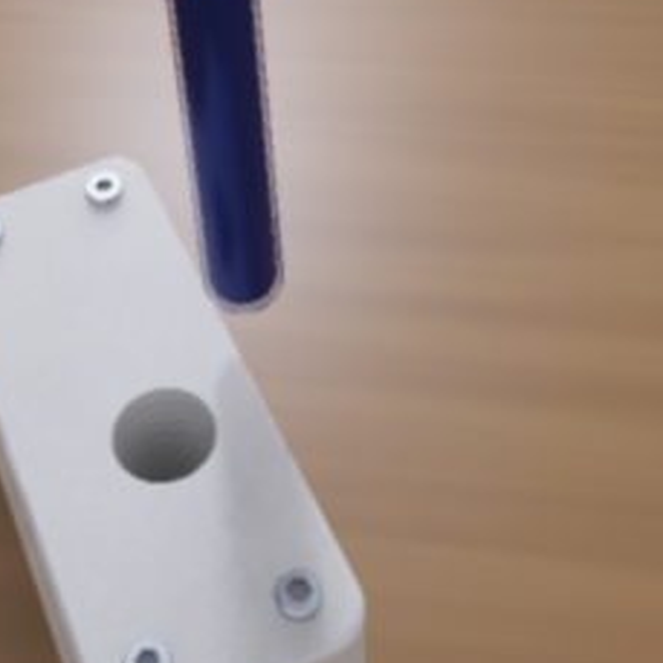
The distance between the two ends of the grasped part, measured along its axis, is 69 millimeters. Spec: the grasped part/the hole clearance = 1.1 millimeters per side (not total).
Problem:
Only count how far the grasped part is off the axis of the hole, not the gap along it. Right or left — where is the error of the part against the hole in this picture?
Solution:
Right

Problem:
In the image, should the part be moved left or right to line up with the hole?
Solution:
Left

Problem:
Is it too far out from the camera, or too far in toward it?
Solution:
Too far out from the camera, 11.2 mm.

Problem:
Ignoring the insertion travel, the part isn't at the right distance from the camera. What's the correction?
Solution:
Bring it closer to the camera.

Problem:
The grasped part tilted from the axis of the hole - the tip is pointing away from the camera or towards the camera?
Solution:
towards

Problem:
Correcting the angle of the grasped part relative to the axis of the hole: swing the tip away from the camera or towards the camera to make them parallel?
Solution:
away
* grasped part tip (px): (243, 284)
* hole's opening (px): (164, 434)
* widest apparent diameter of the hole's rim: 107 px
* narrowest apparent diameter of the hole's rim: 94 px
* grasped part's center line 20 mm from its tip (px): (228, 146)
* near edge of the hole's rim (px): (168, 483)
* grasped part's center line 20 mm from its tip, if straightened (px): (232, 152)
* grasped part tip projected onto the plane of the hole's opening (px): (247, 327)
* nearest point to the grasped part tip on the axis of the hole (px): (157, 391)
